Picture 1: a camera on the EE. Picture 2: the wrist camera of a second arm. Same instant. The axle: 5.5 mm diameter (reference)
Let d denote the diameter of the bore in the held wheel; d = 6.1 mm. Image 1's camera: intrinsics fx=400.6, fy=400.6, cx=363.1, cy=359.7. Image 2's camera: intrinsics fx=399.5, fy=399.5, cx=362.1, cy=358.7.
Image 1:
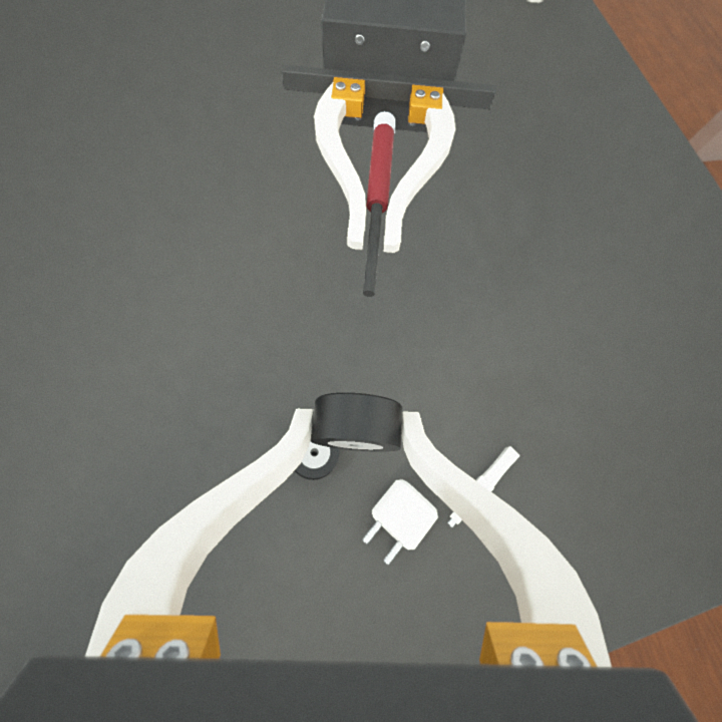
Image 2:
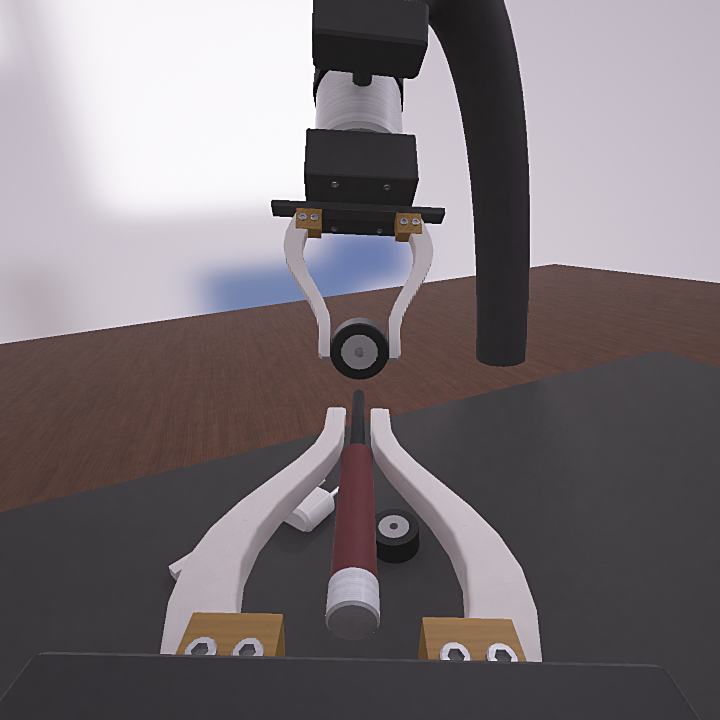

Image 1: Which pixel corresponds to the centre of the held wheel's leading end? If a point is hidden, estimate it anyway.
(359, 403)
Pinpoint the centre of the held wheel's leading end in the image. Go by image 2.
(359, 352)
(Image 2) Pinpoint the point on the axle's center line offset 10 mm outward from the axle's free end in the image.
(358, 386)
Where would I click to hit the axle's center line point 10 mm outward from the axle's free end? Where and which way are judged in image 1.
(367, 313)
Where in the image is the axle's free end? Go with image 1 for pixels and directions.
(368, 293)
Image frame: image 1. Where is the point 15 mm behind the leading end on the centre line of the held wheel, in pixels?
(355, 441)
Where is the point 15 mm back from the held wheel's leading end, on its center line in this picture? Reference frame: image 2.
(359, 345)
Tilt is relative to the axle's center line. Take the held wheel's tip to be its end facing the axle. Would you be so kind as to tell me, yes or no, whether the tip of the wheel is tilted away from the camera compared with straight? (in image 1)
No
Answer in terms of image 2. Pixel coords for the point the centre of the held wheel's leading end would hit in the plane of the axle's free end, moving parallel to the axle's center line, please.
(358, 389)
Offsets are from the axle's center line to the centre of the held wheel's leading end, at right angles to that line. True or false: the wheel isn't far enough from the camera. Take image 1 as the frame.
True
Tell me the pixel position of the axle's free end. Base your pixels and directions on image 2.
(358, 394)
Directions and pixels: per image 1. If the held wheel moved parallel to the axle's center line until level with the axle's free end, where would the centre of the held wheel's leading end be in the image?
(369, 290)
